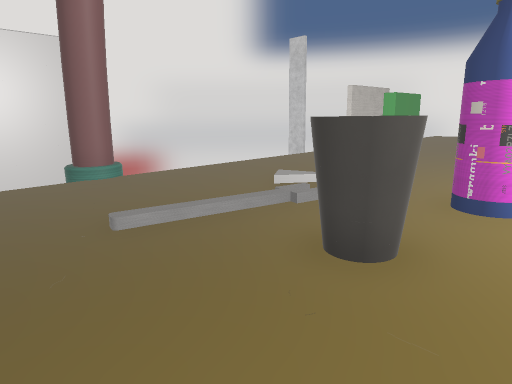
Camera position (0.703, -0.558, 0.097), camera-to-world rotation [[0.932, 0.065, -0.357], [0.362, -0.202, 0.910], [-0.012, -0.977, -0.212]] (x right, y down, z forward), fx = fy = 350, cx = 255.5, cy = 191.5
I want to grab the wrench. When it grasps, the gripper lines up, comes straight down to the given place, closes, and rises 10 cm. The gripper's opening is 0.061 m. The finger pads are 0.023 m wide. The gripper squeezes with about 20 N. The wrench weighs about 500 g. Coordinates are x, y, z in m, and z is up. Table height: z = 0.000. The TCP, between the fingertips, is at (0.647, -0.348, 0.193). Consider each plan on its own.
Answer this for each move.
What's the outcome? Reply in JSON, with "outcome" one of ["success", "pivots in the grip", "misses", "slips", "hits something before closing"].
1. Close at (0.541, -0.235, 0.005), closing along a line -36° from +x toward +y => {"outcome": "success"}
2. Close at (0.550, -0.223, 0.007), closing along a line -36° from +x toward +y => {"outcome": "success"}
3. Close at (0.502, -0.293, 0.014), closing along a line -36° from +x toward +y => {"outcome": "misses"}
